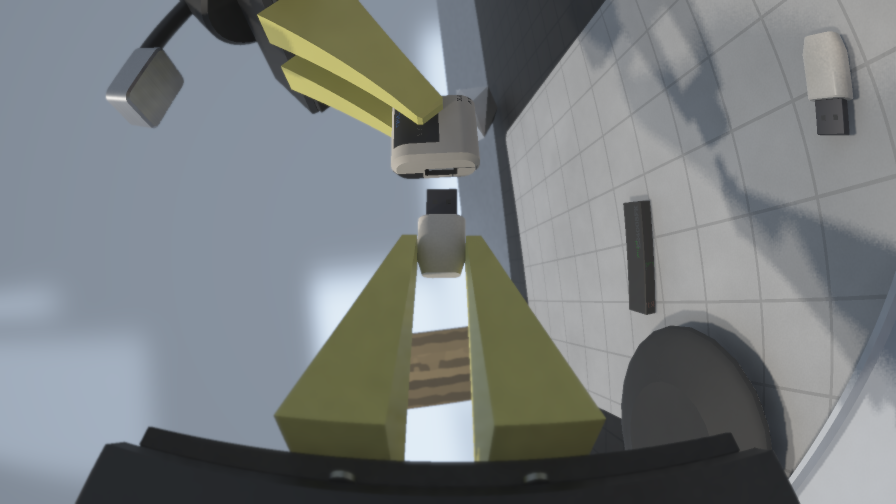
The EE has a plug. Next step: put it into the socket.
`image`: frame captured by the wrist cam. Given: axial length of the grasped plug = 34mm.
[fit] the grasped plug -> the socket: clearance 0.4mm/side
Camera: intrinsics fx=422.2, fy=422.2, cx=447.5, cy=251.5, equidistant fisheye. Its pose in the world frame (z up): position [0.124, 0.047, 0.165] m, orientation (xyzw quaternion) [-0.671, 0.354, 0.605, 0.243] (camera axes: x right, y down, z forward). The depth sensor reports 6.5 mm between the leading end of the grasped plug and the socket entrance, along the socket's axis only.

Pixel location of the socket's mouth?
(441, 171)

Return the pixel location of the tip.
(442, 191)

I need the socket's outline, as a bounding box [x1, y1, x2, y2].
[424, 167, 457, 175]

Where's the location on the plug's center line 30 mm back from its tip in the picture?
(441, 264)

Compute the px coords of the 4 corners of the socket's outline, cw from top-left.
(424, 169), (457, 167), (457, 174), (425, 175)

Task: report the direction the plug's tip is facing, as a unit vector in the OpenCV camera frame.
[0.01, -0.95, 0.32]

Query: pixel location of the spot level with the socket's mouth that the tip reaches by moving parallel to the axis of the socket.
(441, 176)

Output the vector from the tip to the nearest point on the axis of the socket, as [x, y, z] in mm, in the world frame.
[3.4, -2.0, 0.5]

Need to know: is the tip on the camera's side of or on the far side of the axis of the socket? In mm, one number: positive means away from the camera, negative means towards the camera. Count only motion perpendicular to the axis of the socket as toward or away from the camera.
4.0

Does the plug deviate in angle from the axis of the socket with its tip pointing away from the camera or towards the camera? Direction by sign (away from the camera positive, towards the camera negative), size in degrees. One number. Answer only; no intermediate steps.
0.0

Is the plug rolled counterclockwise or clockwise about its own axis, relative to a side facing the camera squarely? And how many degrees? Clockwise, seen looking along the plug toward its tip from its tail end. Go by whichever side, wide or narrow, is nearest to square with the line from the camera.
Counterclockwise, 3.0 degrees

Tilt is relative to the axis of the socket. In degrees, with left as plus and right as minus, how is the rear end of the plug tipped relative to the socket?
+3.1°

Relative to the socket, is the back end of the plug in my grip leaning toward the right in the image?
No

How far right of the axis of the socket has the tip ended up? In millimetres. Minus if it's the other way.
0.1

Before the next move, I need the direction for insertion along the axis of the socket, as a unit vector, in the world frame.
[0.52, 0.85, -0.10]

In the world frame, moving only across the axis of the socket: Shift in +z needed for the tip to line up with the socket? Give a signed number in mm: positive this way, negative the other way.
0.5
